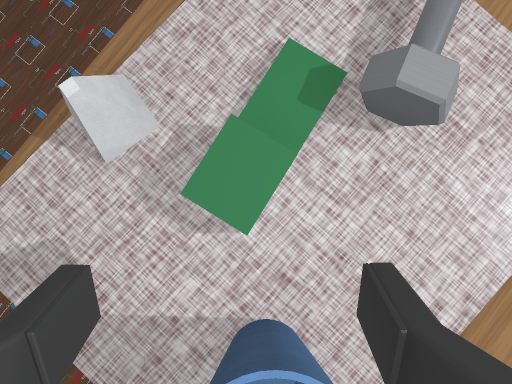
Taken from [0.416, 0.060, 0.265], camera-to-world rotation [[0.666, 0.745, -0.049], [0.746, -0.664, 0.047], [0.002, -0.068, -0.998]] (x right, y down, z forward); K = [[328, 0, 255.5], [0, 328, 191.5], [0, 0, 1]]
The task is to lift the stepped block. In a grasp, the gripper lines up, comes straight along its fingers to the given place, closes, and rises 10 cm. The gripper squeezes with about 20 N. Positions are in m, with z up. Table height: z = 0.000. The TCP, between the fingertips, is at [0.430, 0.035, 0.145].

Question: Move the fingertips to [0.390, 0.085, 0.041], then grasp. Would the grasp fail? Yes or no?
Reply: Yes
